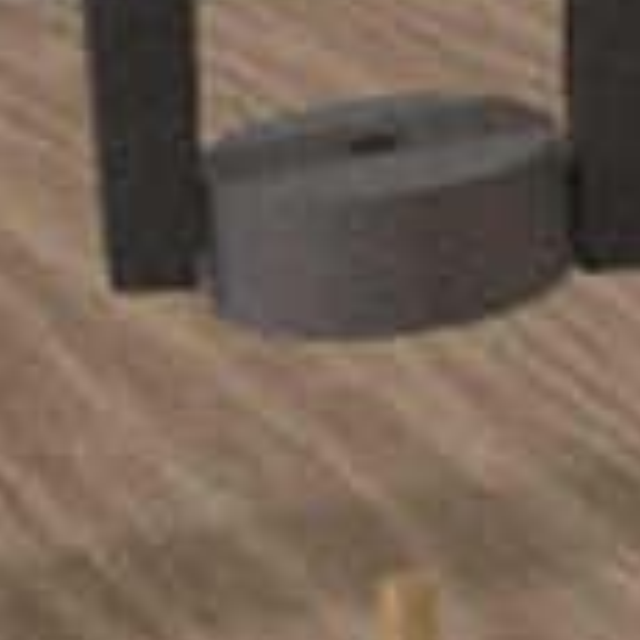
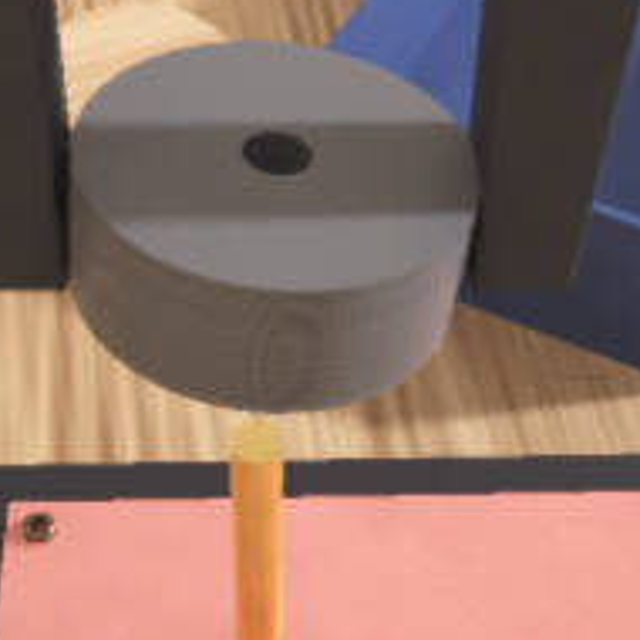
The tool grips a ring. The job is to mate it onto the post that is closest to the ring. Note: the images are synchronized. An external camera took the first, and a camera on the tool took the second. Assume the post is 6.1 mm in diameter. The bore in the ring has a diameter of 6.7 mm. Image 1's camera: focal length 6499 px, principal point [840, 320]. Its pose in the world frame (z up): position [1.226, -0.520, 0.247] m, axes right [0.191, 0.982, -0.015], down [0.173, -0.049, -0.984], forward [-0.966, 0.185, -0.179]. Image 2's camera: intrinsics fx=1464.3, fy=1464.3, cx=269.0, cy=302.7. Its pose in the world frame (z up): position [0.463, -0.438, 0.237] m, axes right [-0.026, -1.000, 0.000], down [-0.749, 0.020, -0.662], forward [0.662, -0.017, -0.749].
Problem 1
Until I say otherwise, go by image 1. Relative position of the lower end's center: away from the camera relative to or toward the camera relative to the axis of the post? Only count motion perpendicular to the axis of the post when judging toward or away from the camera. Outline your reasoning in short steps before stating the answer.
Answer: Image 1: lower end at [392, 285], post at [410, 580]
Image 2: lower end at [262, 275], post at [256, 441]
Let g be the gap along the axis, d the offset away from image 1's camera, and s the offset to the right in image 1
s ≈ -1.0 mm
In image 1 it looks 30.5 mm out along the axis: 0.98 g + 0.22 d = 30.5
In image 2 it looks 16.4 mm out along the axis: 0.59 g - 0.8 d + 0.09 s = 16.4
Solving: g = 30.7 mm, d = 2.0 mm
Answer: away
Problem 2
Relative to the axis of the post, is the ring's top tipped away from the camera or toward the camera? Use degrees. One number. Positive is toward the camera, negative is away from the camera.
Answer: 7
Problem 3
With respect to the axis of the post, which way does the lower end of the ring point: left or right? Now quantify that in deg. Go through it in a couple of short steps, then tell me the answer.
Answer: Lower end at [392, 285]
10 mm back along its center line: [382, 192]
If it were straight, that would be at [390, 189]
The difference has a component of 8.2 px left
At about 9.65 px/mm, that's 8.2 / 9.65 = 0.8 mm
Its top leans asin(0.8 / 10) = 5° that way, so its lower end points right
Answer: 5° right
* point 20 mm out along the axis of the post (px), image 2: [254, 330]
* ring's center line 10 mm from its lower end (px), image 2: [271, 196]
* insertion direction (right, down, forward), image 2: [0.00, 0.66, 0.75]
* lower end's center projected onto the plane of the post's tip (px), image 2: [263, 456]
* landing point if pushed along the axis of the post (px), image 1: [400, 576]
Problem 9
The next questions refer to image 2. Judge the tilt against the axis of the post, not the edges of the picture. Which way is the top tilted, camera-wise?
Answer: Away from the camera.
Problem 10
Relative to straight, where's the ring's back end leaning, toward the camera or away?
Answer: It's leaning away from the camera.
